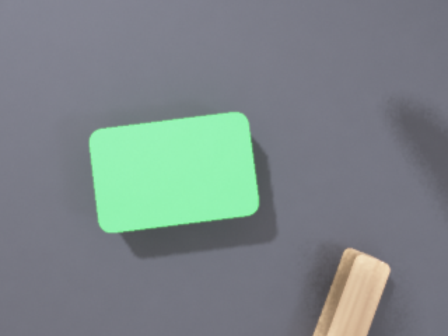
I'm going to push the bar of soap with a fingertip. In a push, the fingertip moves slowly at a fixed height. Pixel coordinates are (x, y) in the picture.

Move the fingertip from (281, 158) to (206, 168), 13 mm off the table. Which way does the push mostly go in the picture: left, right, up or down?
left

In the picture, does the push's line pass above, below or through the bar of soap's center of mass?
Through it

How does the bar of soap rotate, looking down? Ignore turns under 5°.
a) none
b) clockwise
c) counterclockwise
a
